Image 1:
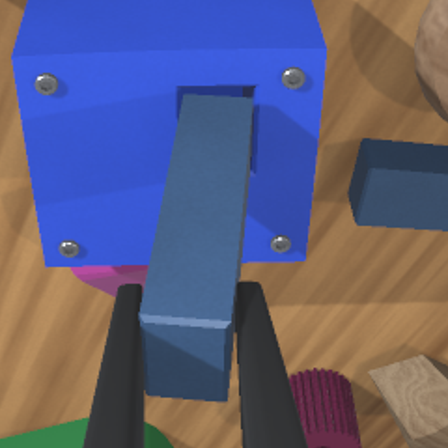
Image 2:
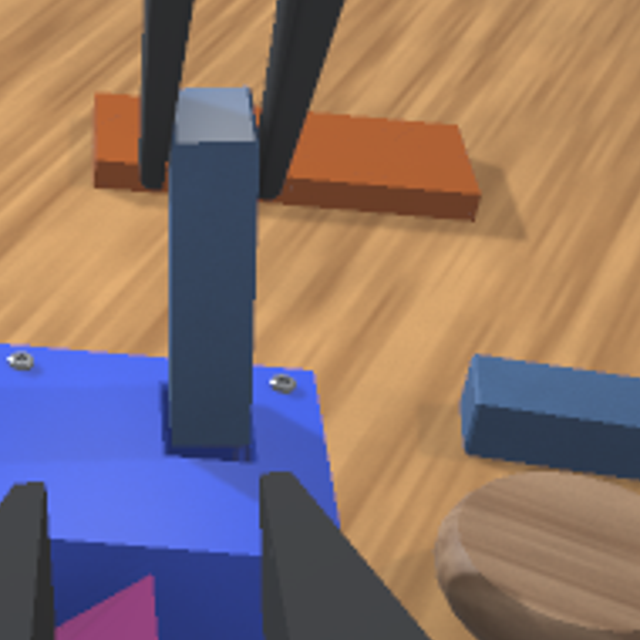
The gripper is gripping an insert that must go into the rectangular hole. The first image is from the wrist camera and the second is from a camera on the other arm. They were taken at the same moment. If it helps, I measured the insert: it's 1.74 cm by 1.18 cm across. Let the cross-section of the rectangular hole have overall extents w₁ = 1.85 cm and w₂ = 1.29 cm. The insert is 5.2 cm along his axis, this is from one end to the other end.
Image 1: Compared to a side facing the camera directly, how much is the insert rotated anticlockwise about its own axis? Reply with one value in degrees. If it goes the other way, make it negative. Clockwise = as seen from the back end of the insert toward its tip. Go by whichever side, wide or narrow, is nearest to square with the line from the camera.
6
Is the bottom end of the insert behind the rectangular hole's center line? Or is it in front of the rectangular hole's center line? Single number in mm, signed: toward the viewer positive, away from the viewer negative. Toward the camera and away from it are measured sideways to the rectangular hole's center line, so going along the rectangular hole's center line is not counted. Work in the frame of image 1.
0.4
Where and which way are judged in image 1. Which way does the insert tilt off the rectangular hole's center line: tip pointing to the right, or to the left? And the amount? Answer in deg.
8° right
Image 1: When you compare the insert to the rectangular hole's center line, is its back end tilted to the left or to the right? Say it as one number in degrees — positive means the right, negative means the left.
-8
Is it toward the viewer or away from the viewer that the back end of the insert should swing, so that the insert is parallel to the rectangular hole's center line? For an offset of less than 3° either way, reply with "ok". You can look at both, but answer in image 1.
ok
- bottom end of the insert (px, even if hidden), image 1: (218, 134)
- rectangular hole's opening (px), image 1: (217, 132)
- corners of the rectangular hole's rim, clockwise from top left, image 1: (180, 89), (255, 88), (252, 172), (182, 174)
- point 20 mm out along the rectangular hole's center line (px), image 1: (223, 204)
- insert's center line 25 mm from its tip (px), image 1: (204, 229)
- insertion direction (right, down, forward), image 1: [0.00, -0.72, 0.69]
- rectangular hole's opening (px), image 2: (207, 421)
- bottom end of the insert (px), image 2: (208, 415)
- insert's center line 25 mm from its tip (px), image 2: (210, 278)
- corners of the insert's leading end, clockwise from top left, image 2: (172, 386), (238, 384), (245, 445), (176, 446)
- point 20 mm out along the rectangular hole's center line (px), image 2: (226, 312)
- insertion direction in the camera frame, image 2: [-0.09, 0.80, 0.59]
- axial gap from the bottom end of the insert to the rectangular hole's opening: 1.0 mm
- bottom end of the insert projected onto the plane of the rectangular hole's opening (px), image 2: (207, 420)
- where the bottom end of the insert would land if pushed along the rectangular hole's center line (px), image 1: (217, 130)
